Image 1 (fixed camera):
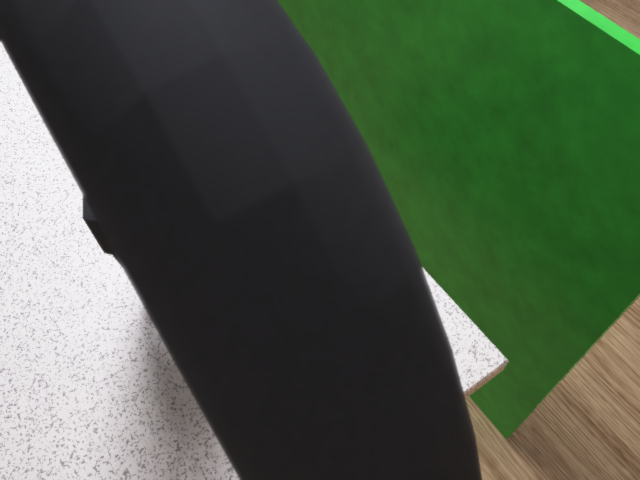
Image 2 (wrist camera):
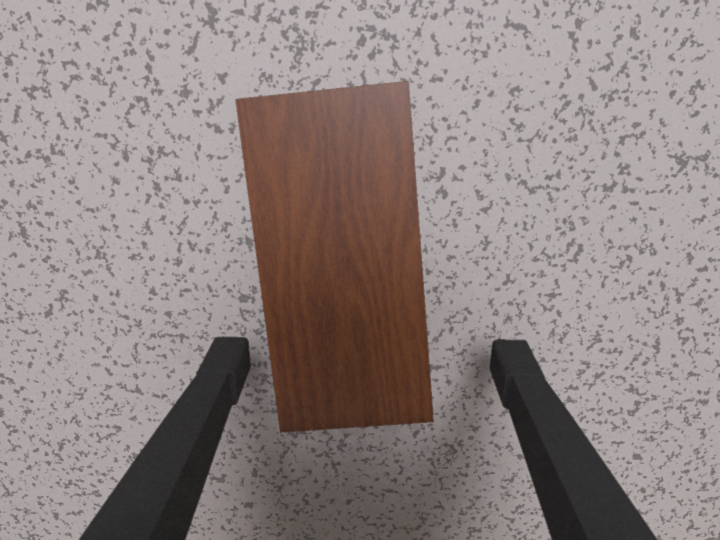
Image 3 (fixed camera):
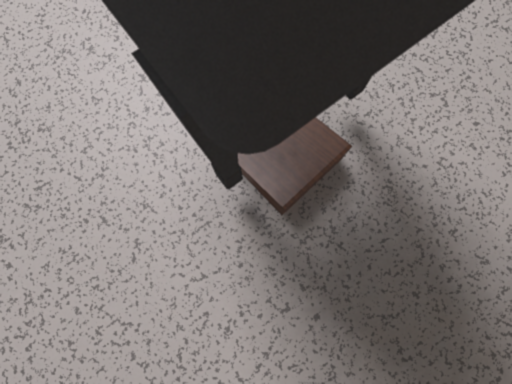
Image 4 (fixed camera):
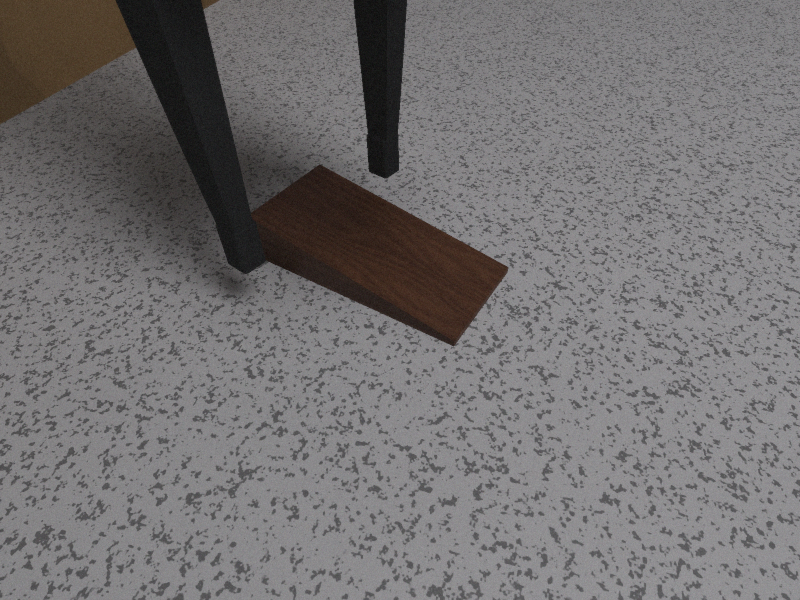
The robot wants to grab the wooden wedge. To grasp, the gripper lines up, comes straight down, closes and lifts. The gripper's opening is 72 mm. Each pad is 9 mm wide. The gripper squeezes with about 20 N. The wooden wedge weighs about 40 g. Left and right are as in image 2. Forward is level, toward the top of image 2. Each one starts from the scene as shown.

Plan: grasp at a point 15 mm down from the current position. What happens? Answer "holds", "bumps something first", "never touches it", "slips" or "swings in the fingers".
holds

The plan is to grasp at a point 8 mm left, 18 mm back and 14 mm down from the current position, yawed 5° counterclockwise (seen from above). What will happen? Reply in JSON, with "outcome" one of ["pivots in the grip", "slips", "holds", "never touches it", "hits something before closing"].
{"outcome": "holds"}

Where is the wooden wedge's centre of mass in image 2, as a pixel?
[345, 301]

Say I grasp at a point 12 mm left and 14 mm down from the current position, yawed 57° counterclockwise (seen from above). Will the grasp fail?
Yes

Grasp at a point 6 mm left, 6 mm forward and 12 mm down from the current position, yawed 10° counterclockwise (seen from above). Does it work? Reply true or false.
true

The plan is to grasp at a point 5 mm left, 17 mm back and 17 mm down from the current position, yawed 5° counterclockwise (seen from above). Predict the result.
It's held firmly, and lifts cleanly.

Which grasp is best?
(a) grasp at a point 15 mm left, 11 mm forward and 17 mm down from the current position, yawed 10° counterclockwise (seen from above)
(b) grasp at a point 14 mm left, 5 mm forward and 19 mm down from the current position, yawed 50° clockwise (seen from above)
(a)

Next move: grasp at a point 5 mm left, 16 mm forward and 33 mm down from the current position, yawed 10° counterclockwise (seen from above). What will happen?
A finger hits the table on the way in.
